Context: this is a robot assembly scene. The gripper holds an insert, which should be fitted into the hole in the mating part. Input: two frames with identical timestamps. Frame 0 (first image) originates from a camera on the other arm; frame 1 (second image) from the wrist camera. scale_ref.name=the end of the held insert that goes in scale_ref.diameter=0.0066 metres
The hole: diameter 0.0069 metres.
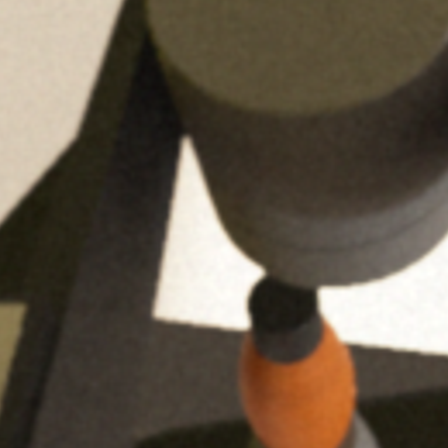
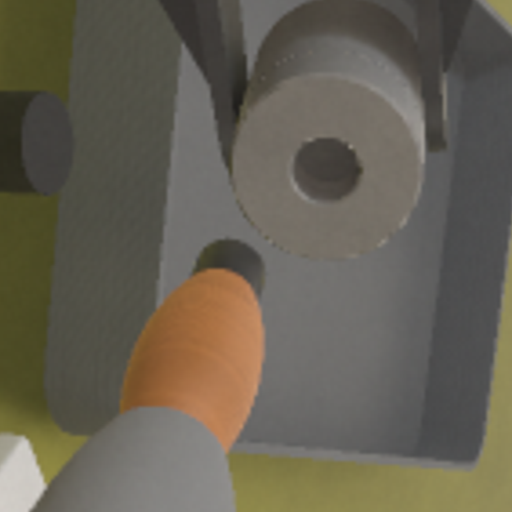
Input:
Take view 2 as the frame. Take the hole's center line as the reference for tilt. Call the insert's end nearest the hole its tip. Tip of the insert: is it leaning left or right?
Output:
Right.
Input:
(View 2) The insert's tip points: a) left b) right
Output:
b
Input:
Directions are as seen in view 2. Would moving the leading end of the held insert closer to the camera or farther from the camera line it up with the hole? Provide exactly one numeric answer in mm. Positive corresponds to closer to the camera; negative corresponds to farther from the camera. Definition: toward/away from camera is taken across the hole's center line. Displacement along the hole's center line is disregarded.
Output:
1.9
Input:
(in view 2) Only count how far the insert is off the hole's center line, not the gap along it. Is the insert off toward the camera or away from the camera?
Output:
away from the camera
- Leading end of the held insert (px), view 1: [282, 299]
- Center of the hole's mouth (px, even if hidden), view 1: [342, 169]
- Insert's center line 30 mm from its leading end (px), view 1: [304, 425]
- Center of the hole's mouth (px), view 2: [325, 171]
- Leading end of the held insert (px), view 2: [231, 270]
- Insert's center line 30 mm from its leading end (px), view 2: [169, 442]
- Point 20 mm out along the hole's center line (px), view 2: [310, 258]
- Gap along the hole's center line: 21.9 mm
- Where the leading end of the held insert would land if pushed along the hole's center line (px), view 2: [255, 174]
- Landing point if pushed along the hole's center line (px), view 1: [245, 174]
